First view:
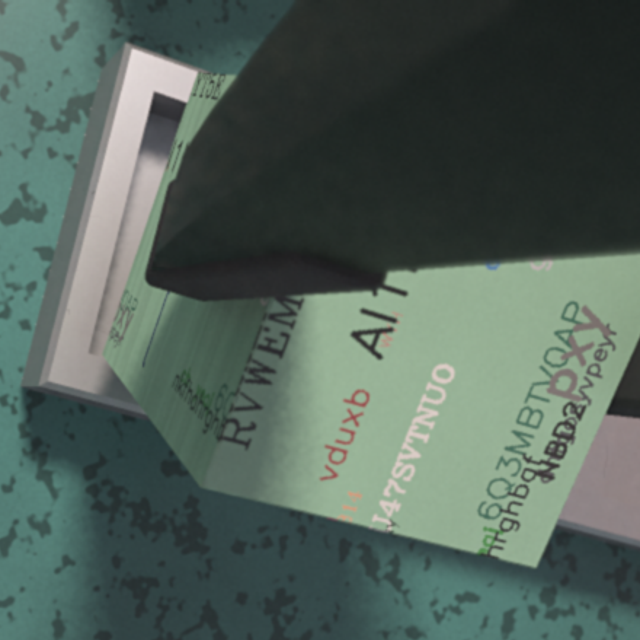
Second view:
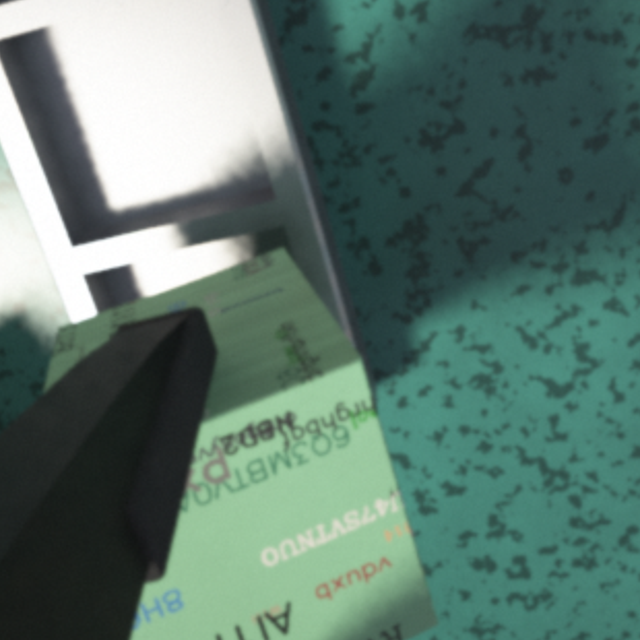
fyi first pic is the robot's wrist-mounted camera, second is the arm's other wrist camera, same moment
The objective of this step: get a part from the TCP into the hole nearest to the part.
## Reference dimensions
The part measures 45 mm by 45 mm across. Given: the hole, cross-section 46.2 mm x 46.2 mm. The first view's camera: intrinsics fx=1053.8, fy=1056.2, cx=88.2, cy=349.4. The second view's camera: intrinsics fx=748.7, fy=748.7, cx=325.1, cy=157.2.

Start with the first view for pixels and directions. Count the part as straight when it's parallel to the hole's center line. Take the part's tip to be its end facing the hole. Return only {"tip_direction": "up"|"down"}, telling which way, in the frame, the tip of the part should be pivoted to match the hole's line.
{"tip_direction": "down"}
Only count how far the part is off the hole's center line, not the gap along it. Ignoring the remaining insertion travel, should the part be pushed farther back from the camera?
Yes.
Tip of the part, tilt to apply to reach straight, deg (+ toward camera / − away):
9°
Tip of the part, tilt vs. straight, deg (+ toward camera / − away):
-9°
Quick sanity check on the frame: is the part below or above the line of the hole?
Below
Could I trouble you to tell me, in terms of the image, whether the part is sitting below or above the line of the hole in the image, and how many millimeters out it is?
Below, 1.4 mm
